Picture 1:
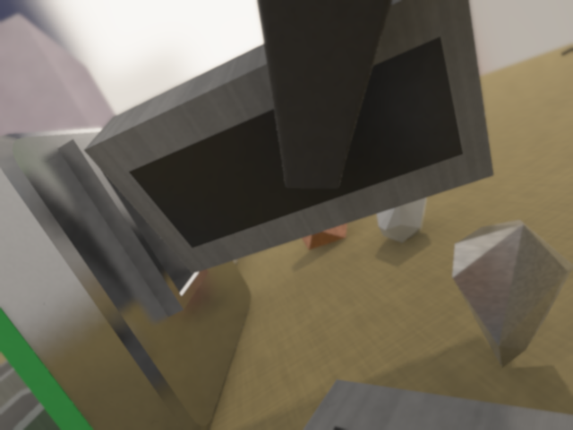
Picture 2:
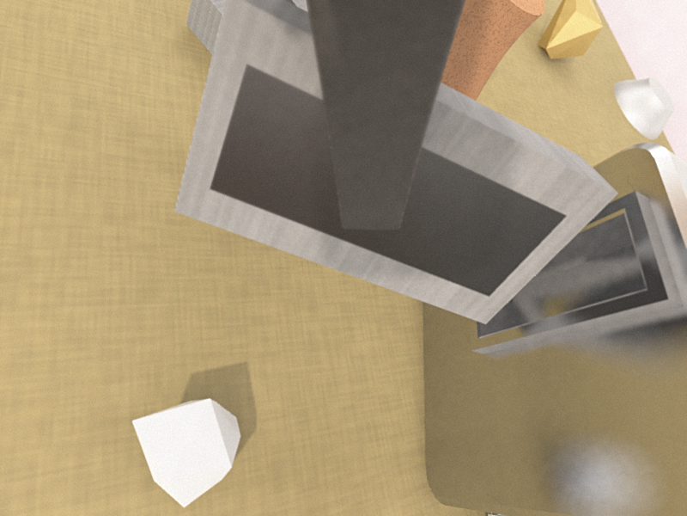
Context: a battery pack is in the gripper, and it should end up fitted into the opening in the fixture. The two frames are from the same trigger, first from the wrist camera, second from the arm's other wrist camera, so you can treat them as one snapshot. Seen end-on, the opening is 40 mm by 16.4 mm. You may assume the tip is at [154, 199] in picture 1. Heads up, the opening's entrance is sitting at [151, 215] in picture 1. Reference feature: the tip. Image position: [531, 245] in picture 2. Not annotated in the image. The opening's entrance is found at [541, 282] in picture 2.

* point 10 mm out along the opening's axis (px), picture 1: [183, 198]
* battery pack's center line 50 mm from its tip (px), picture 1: [352, 120]
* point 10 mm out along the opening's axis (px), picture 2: [510, 270]
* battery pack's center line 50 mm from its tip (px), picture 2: [326, 155]
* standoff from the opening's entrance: 6.1 mm
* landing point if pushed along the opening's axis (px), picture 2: [549, 253]
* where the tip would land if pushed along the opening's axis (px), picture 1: [133, 211]
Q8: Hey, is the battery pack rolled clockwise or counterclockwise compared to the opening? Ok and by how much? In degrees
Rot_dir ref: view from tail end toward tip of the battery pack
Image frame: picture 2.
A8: counterclockwise, 23°
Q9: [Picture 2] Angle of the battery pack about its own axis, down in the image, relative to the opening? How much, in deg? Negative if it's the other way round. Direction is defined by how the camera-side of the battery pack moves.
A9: -23
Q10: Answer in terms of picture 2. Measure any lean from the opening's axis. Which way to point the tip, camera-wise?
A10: Away from the camera.
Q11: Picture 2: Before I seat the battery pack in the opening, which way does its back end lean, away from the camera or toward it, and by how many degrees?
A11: Away from the camera, by 9 degrees.
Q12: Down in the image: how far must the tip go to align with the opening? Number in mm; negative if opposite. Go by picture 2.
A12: +6.8
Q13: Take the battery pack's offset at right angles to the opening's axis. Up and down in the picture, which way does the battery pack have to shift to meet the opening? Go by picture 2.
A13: Down
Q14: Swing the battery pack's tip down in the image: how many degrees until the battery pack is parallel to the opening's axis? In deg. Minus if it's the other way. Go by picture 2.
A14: -1
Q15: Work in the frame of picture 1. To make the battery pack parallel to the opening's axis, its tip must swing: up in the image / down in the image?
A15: down
